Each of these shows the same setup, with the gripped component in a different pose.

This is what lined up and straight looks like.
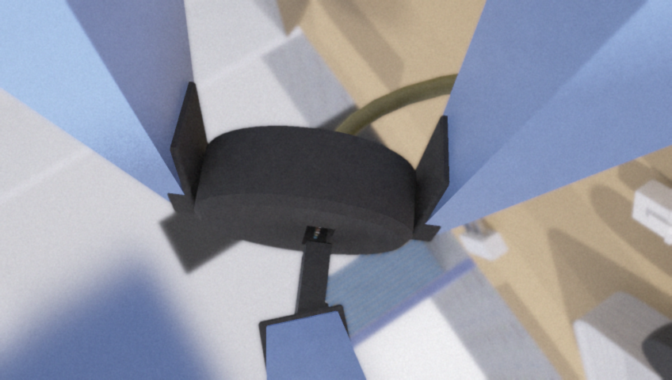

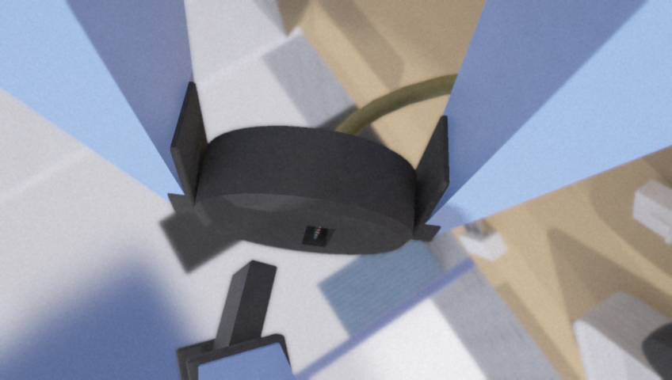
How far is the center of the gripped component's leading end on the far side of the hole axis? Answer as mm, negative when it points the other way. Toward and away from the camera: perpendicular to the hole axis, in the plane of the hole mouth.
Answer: -7.2

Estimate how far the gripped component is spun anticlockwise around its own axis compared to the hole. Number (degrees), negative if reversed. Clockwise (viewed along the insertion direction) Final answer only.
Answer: -13.6

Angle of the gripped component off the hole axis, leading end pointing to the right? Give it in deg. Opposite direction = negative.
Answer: 5.1

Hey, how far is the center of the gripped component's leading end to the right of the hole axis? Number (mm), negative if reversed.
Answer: -13.0

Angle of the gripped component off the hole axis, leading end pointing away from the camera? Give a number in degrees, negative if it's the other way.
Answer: 3.7

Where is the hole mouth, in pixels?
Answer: (317, 237)

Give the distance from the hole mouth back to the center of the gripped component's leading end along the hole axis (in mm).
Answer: 10.3 mm

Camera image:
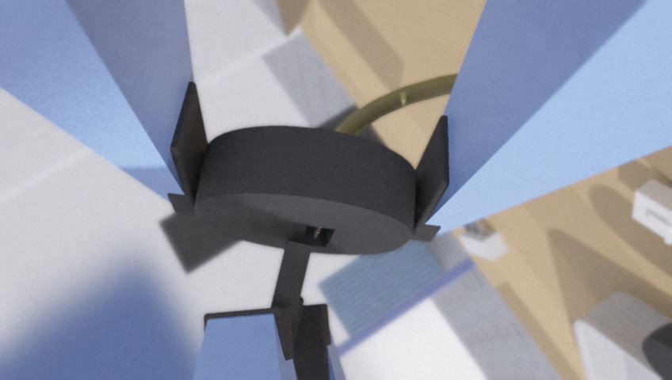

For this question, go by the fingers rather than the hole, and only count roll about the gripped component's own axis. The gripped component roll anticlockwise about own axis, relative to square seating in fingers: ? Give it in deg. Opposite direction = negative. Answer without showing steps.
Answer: -21.8

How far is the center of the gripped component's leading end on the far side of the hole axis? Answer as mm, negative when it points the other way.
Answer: -3.2

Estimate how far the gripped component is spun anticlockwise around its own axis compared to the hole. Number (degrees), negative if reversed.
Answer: -0.8

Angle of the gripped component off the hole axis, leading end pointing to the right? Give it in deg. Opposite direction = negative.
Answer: 6.0

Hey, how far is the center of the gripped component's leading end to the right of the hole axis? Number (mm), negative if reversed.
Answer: -4.1

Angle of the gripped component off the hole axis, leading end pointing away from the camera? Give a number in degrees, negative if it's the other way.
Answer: -10.3

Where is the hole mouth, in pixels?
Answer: (317, 237)

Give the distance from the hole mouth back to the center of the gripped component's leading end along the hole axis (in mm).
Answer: 2.3 mm

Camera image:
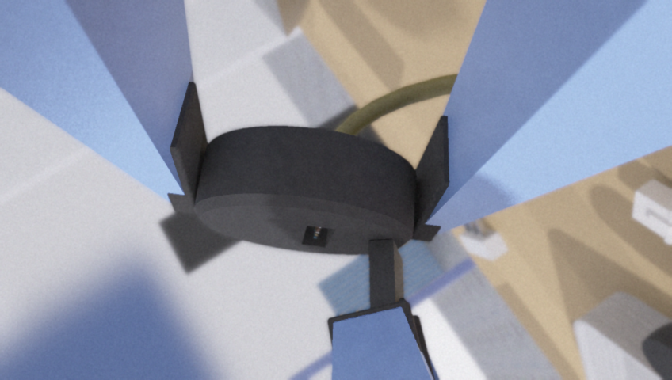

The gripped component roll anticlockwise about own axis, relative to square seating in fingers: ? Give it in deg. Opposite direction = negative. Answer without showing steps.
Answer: 0.0

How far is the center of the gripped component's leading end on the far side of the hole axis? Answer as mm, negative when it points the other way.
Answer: 2.6

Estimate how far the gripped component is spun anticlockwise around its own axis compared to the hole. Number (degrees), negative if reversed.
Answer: 19.8

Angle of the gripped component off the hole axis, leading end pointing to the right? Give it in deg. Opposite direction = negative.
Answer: -6.1

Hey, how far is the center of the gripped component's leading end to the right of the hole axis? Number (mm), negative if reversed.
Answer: 16.6

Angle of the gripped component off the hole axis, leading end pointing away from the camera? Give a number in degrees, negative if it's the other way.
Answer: 2.5

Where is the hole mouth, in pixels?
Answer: (317, 237)

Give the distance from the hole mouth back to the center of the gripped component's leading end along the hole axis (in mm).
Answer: 0.6 mm

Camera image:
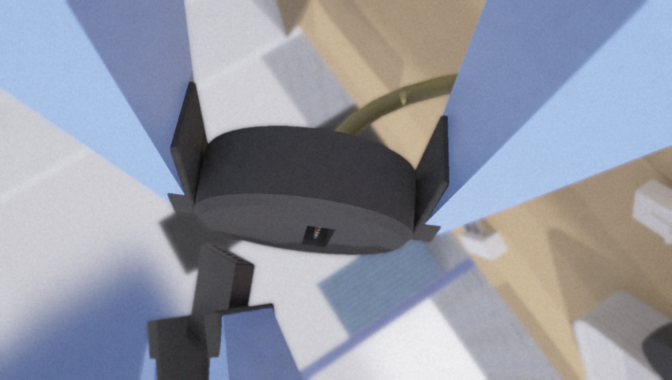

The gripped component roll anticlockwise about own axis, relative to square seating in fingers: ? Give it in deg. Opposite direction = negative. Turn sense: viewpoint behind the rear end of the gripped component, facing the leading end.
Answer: 5.8

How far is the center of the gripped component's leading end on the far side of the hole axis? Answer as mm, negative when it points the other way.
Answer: 17.3

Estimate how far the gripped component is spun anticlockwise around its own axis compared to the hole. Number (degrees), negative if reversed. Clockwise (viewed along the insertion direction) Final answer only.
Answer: -33.1

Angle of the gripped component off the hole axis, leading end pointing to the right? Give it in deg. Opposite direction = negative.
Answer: 0.9

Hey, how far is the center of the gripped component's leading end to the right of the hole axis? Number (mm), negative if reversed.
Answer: -21.1

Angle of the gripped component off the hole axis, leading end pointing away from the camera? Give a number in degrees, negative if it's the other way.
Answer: -20.7

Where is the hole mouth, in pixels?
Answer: (317, 237)

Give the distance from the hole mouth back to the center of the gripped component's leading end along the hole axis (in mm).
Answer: 3.7 mm

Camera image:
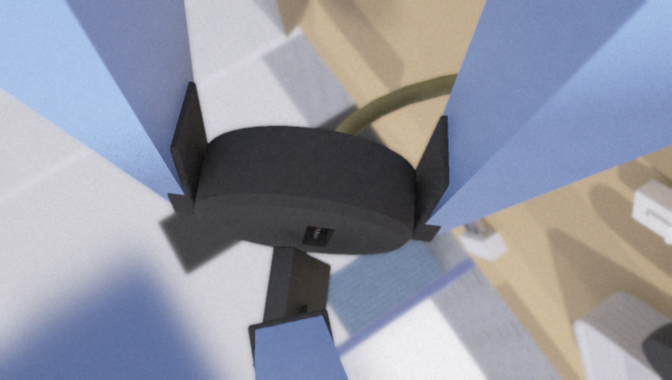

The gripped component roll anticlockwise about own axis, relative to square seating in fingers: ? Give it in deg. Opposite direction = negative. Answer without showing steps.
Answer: 30.0

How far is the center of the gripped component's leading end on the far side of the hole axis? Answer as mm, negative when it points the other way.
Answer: 6.0

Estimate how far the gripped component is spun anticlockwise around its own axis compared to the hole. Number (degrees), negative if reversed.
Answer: 30.0

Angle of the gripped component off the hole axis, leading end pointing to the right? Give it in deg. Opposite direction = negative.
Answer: 0.0

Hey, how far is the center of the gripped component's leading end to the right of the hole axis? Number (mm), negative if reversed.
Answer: -2.5

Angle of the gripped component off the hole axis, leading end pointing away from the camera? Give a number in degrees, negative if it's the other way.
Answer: 0.0

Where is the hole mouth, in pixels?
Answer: (317, 237)

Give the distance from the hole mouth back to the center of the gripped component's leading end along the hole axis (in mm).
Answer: 3.6 mm

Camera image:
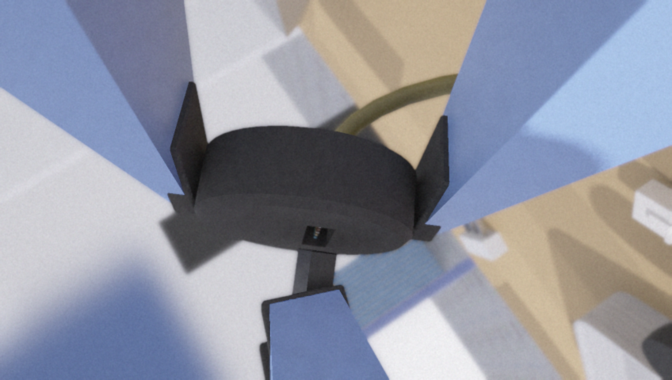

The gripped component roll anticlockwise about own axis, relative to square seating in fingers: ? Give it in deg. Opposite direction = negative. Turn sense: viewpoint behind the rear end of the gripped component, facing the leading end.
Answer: -6.7

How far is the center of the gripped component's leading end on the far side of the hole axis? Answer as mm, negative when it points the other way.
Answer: -1.9

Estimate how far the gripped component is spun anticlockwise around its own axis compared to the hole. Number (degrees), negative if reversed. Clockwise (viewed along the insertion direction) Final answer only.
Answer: -6.6

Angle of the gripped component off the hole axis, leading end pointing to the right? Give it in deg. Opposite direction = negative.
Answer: 0.5

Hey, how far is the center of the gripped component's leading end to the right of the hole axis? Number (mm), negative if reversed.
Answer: 0.1

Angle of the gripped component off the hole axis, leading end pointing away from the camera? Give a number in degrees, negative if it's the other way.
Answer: -10.7

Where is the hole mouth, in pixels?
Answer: (317, 237)

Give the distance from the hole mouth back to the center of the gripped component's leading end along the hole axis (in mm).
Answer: 3.5 mm

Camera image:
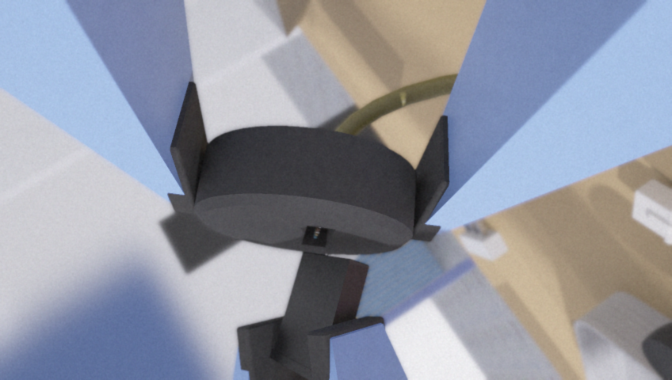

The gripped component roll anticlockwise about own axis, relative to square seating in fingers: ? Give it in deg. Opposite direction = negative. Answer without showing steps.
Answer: 3.8

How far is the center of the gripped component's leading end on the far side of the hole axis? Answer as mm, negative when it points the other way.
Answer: 0.2

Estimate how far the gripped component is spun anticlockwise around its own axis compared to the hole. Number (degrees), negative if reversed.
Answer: -28.1

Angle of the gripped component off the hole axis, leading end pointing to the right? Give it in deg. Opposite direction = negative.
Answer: 9.2

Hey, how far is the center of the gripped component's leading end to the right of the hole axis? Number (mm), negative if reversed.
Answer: 4.5

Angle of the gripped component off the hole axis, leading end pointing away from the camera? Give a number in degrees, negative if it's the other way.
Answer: -5.3

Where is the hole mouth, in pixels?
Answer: (317, 237)

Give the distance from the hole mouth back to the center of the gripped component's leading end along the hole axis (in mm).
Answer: 4.2 mm
